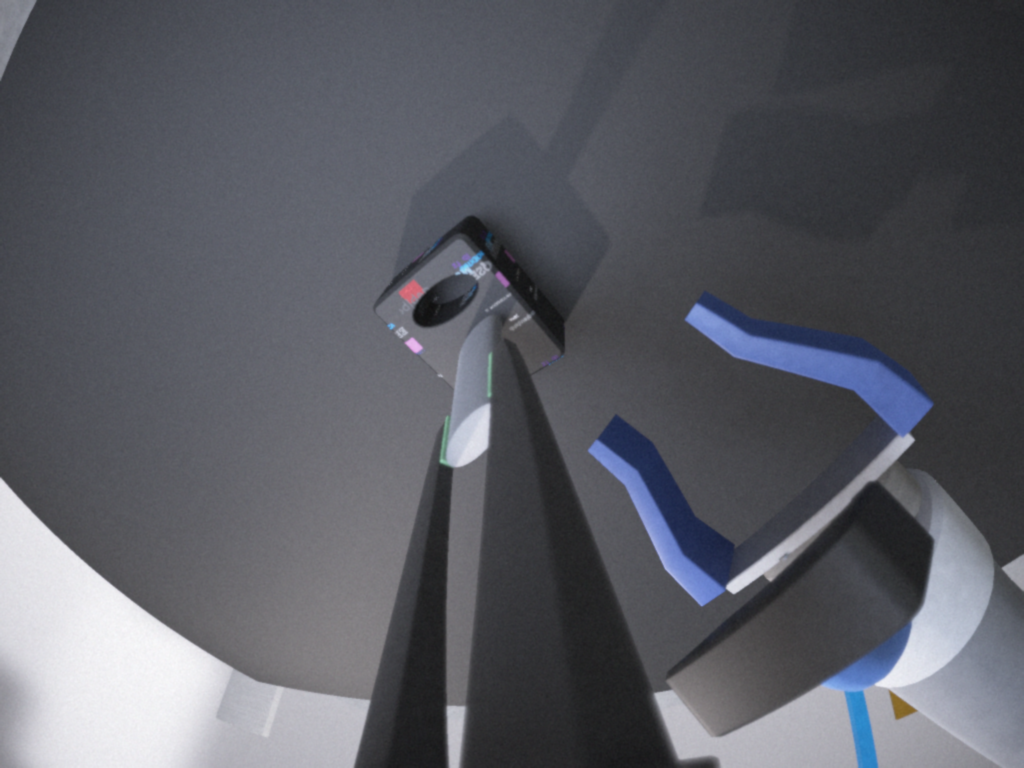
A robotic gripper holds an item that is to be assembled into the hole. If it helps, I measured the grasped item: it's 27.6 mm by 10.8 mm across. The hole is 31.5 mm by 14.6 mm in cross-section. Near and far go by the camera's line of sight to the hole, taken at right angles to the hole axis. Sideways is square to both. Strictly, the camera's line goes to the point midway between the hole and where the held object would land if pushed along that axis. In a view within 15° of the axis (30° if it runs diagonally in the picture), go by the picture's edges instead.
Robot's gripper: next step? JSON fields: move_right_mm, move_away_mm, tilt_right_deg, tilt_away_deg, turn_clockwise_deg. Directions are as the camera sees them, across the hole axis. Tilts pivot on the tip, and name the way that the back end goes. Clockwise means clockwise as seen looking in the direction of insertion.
{"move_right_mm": -18.2, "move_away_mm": -10.3, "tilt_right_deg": -5, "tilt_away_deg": 5, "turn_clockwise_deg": 19}
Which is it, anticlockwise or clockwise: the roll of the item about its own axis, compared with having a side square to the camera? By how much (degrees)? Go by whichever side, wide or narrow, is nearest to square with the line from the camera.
27 deg clockwise
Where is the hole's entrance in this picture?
[444, 301]
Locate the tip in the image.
[479, 343]
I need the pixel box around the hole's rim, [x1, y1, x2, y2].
[413, 274, 477, 327]
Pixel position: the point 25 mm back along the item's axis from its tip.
[477, 378]
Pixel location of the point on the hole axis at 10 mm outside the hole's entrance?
[438, 314]
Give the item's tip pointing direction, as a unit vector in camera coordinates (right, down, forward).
[-0.02, -0.56, 0.83]
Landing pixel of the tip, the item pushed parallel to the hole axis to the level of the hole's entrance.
[480, 339]
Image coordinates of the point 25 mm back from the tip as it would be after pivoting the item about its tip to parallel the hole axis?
[469, 381]
